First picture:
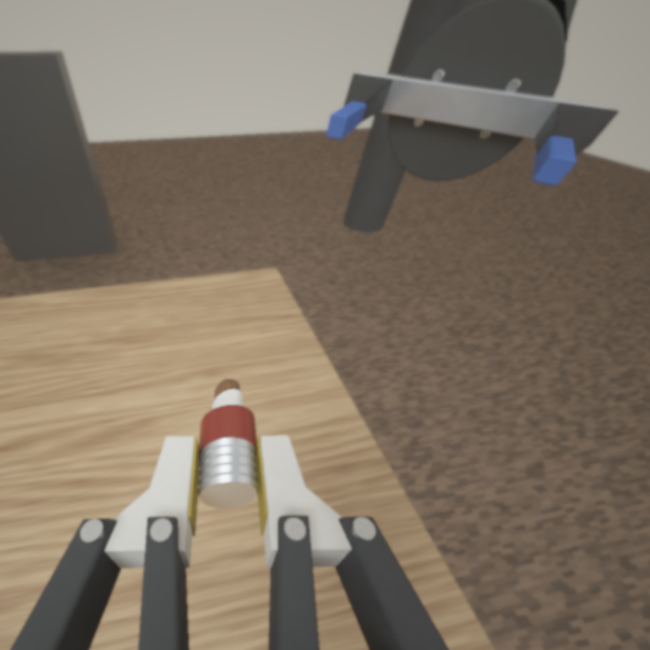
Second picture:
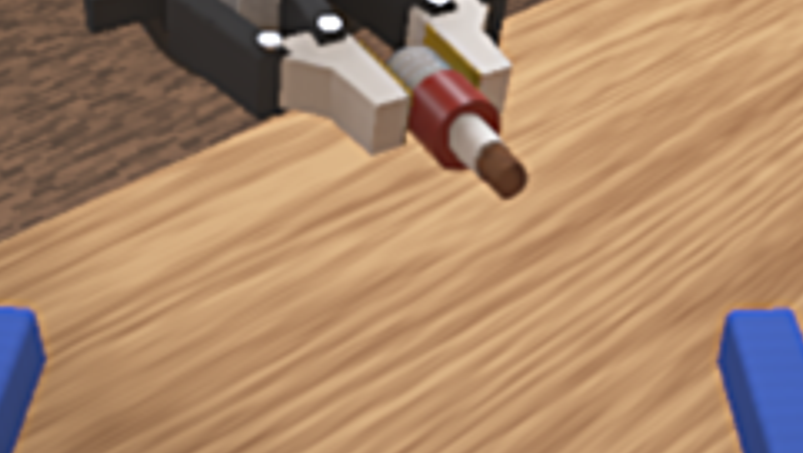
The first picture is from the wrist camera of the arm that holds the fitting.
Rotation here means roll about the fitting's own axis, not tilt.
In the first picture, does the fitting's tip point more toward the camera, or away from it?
away
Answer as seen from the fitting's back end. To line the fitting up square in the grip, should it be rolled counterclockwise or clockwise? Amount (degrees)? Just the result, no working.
counterclockwise, 30.0°
